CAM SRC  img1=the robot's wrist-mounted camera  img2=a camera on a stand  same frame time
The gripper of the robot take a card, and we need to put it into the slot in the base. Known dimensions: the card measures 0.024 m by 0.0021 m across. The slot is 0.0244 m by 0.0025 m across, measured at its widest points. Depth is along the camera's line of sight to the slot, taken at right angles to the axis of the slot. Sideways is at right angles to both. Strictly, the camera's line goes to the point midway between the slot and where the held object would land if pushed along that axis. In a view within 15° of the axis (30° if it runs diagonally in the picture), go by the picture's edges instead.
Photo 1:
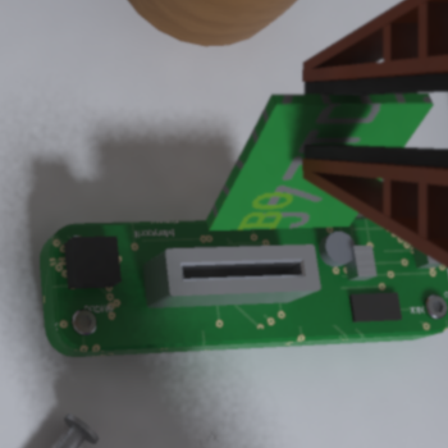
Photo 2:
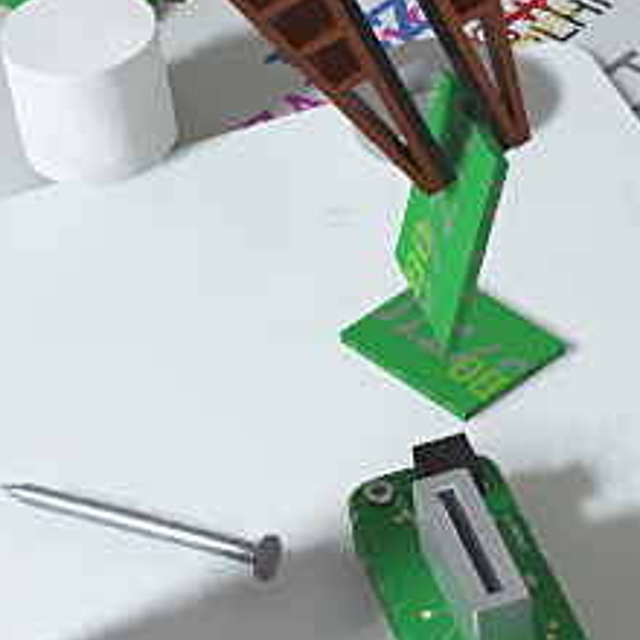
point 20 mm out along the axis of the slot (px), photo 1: [288, 247]
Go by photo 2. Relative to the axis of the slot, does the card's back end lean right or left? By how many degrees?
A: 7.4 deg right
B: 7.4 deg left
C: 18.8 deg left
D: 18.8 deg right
D
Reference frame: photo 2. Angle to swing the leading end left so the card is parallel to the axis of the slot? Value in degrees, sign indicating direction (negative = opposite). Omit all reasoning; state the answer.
-18.8
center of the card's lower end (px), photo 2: [425, 304]
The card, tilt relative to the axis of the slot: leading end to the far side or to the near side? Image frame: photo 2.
near side
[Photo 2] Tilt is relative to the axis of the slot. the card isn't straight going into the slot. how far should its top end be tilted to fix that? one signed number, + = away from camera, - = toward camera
-5.5°
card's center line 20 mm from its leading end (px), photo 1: [323, 149]
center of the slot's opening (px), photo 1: [243, 269]
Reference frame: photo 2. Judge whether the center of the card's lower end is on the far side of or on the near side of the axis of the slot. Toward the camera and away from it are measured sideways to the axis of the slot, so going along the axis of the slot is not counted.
far side
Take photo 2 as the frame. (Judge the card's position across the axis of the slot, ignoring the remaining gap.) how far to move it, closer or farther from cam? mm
closer, 9.9 mm
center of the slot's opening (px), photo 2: [469, 538]
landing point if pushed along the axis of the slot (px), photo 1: [194, 269]
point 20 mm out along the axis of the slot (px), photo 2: [457, 441]
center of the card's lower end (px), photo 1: [277, 223]
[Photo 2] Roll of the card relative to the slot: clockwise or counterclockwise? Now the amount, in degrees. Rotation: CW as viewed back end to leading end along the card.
0.0 deg
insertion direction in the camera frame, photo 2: [0.04, 0.69, 0.73]
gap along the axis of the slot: 38.4 mm
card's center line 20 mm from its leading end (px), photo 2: [456, 188]
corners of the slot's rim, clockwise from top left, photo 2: [436, 490], [452, 485], [503, 588], [487, 592]
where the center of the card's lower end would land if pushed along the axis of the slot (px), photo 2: [450, 495]
